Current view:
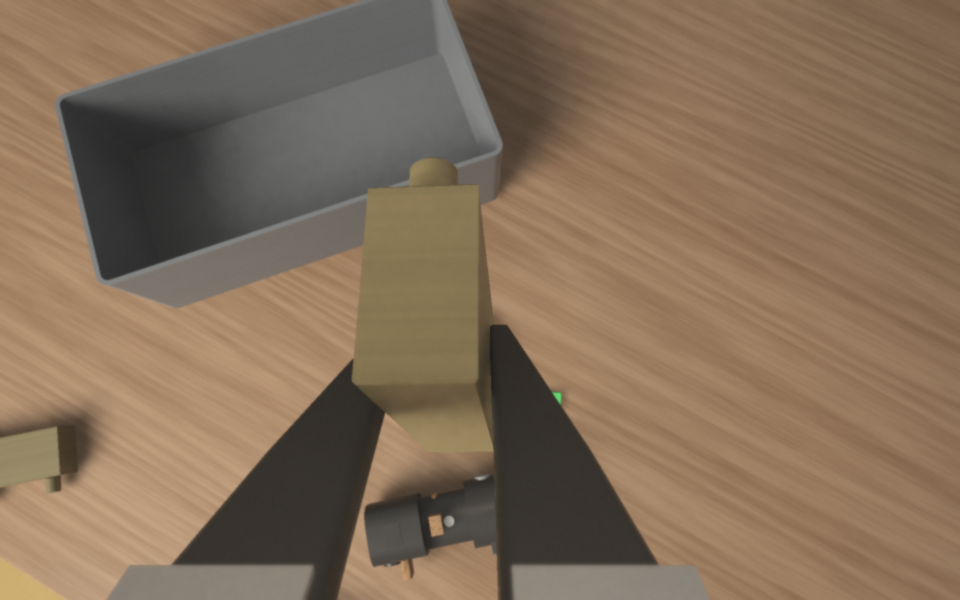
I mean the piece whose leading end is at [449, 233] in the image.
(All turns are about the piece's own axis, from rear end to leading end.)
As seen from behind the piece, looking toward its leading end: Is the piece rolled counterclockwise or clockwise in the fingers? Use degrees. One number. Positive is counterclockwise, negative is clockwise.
4
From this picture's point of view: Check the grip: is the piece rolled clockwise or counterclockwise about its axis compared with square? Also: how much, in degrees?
4° counterclockwise
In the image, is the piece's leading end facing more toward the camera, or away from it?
Away
